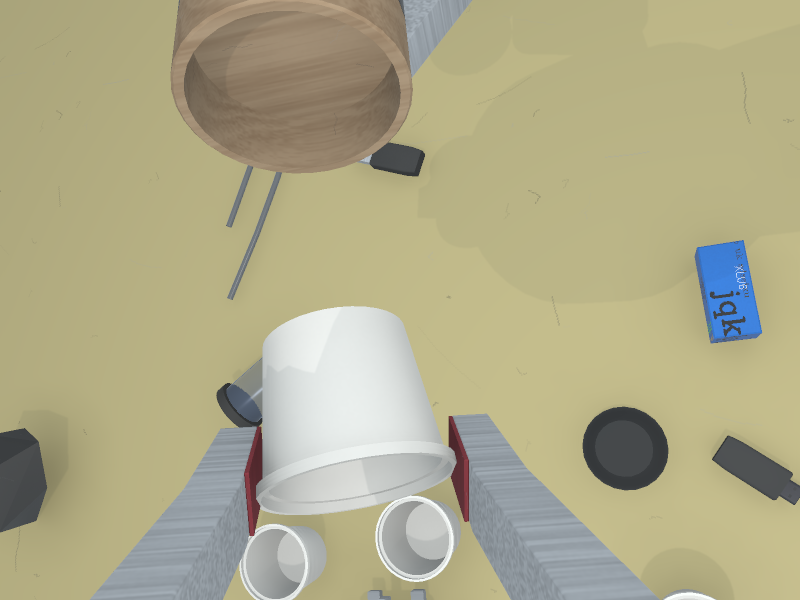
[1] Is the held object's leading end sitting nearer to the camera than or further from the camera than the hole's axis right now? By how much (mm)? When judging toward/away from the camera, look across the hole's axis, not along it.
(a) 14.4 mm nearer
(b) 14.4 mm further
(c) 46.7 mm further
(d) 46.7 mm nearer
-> c
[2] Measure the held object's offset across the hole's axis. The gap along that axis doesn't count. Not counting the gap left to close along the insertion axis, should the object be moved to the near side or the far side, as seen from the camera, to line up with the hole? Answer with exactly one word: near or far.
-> near
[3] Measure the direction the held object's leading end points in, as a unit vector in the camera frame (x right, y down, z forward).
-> [-0.19, -0.86, 0.46]
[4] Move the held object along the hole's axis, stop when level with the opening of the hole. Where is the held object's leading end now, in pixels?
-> [332, 256]
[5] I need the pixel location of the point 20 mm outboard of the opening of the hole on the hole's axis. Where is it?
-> [294, 204]
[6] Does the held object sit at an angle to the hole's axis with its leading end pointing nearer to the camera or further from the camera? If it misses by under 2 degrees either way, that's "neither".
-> neither
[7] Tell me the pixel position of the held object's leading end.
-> [334, 341]
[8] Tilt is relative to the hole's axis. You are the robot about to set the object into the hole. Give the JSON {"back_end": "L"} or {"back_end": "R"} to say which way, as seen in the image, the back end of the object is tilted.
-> {"back_end": "R"}
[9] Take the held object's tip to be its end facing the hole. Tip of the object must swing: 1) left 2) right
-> 2
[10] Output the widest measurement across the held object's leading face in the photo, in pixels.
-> 143 px
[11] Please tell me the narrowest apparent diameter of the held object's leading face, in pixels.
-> 61 px
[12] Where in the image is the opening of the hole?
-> [294, 99]
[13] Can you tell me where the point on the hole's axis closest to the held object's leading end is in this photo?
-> [294, 204]
